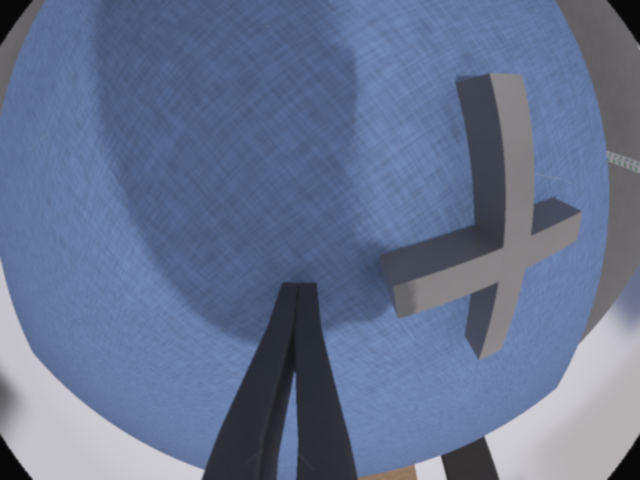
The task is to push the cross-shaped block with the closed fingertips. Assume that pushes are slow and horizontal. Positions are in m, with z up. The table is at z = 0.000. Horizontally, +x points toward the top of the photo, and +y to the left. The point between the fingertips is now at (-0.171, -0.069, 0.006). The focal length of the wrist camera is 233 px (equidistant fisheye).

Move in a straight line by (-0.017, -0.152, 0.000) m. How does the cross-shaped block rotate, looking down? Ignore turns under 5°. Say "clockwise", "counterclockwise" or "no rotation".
counterclockwise
